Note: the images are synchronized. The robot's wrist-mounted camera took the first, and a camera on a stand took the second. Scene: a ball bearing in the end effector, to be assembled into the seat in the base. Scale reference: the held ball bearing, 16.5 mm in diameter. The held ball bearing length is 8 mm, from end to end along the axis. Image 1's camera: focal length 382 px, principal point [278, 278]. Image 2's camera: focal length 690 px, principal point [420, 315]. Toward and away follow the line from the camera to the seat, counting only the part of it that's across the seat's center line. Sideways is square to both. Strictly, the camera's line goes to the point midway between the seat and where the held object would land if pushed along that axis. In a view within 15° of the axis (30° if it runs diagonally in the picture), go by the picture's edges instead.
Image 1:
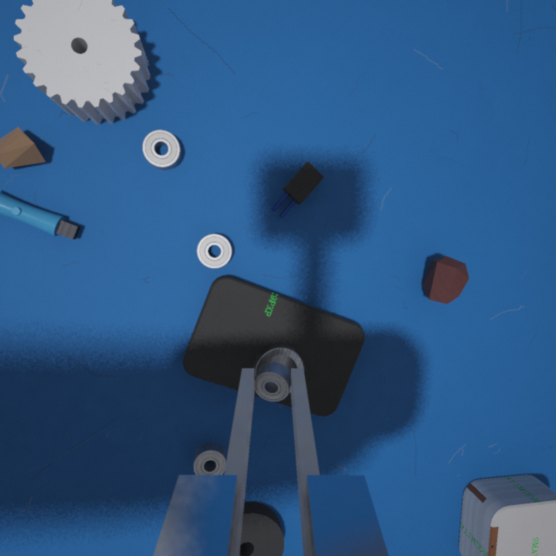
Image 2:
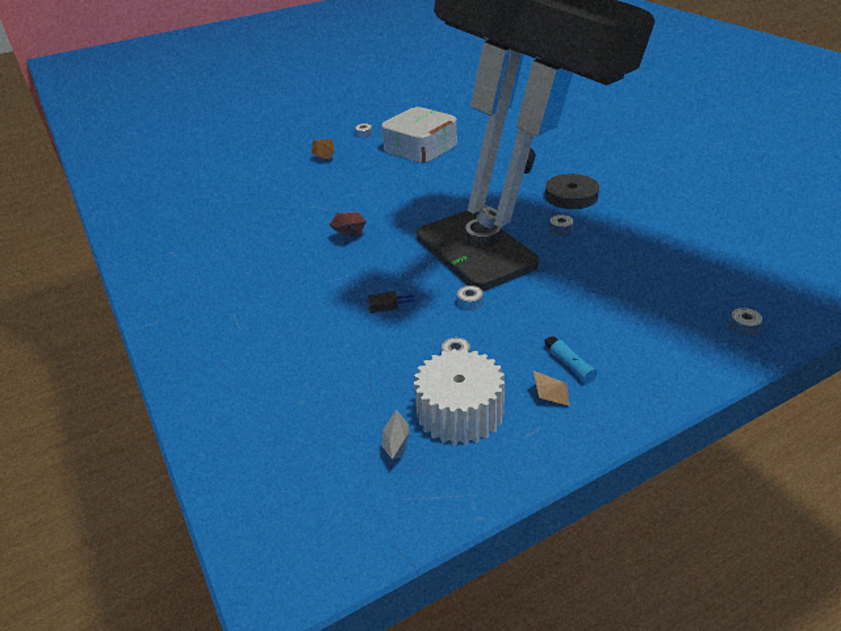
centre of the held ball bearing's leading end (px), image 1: [274, 376]
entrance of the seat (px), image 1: [280, 372]
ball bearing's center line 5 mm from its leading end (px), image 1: [272, 383]
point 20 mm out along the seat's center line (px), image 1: [288, 388]
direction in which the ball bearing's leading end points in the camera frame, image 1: [0.17, -0.40, 0.90]
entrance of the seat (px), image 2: [482, 226]
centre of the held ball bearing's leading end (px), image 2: [487, 222]
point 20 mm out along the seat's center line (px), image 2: [482, 201]
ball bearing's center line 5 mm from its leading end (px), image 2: [490, 216]
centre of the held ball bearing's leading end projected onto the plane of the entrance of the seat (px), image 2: [487, 228]
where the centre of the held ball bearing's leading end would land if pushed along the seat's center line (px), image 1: [272, 372]
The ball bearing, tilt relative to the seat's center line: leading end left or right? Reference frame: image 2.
left
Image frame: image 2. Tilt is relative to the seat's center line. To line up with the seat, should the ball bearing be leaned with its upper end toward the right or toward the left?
Its upper end should be leaned toward the left.
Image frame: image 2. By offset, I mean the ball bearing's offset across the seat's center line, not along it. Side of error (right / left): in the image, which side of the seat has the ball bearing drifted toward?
Right
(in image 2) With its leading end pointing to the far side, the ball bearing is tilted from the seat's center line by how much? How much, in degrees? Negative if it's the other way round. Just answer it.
-3
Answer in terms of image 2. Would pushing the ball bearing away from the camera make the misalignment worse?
No
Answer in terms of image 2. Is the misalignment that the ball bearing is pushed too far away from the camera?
No
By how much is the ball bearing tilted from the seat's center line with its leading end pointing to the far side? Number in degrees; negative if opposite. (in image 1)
-8
